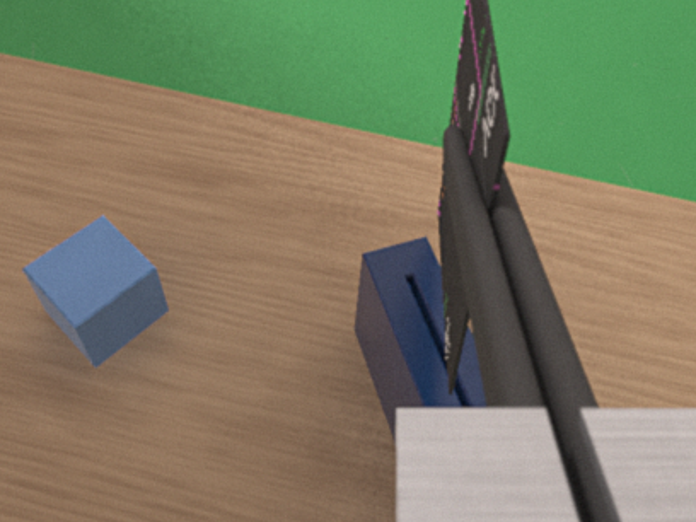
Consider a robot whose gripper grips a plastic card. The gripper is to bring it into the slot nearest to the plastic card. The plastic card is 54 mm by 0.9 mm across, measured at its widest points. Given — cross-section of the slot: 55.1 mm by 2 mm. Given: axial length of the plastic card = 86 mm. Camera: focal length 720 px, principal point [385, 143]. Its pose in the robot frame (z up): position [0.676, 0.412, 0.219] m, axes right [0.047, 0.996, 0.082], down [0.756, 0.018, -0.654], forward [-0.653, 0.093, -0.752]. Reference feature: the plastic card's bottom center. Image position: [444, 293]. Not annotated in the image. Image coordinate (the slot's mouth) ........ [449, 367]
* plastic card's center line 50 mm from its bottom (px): [466, 163]
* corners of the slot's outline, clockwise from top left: [407, 277], [413, 276], [500, 473], [493, 476]
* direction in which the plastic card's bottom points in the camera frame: [-0.03, 0.69, 0.72]
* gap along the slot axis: 8.2 mm
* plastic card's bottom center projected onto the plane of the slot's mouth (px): [439, 309]
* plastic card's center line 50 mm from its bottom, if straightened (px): [478, 173]

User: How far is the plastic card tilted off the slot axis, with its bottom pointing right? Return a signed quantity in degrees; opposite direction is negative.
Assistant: 4

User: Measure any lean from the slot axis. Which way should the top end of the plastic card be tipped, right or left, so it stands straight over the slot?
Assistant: It should be tipped right.

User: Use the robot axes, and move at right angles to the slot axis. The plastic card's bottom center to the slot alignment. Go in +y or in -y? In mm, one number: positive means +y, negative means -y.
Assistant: 1.0

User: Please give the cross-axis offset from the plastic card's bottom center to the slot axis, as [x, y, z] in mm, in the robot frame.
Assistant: [16.1, 1.0, 0.0]

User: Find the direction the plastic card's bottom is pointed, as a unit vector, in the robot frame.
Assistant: [0.05, 0.05, -1.00]

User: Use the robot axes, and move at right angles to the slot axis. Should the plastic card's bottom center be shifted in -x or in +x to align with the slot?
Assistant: +x

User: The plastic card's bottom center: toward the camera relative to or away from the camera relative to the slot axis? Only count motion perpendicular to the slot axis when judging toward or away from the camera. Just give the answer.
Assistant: away

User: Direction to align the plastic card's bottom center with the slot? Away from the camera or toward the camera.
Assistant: toward

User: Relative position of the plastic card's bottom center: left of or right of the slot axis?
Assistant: left

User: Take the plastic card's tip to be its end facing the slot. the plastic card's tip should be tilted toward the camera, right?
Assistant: no

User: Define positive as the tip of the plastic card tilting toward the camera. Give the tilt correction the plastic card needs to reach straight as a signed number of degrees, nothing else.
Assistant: -2

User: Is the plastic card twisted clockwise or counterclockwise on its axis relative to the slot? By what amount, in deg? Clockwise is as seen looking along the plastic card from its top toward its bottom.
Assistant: clockwise, 20°

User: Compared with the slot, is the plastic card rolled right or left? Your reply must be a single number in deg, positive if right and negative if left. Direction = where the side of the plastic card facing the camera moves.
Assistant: -20
